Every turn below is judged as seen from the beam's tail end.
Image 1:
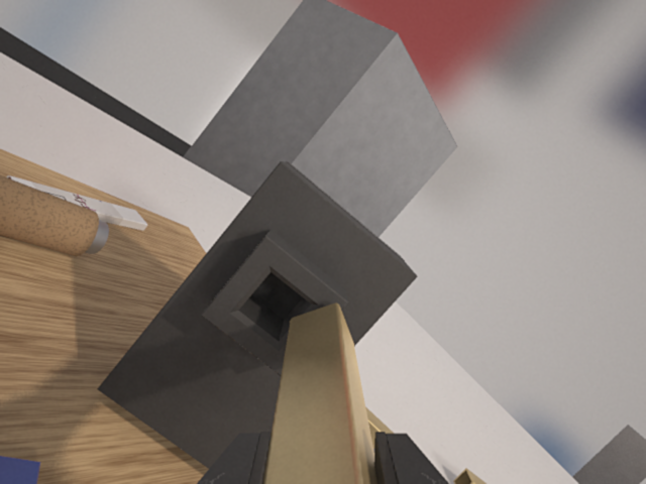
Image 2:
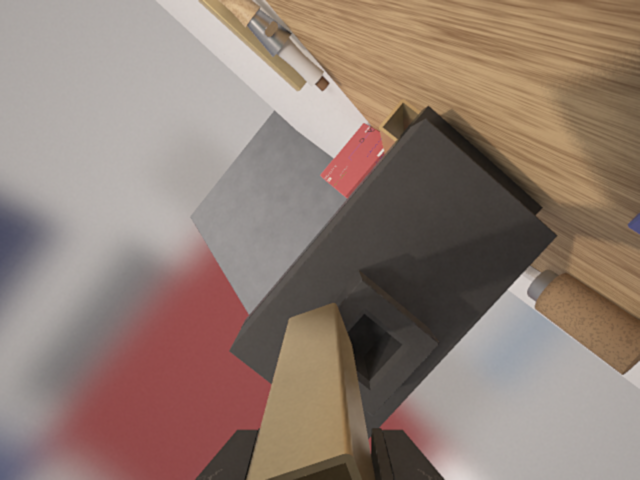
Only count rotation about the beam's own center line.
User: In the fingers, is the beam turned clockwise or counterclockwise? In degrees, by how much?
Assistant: counterclockwise, 20°
